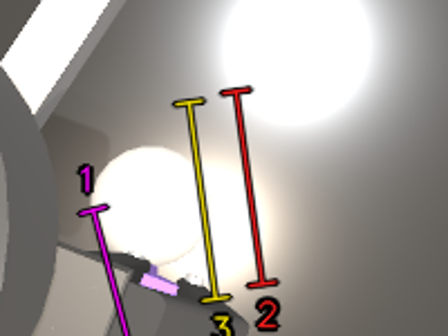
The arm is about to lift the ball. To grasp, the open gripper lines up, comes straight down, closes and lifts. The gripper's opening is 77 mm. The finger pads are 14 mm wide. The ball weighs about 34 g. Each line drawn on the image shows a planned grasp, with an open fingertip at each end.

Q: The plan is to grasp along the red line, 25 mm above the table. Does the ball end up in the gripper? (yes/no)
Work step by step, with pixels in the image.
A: Open fingertips: [236, 91] and [262, 284]
Way in: clear.
Between the pads: nothing. They close 8 mm to the side of it.
Answer: no
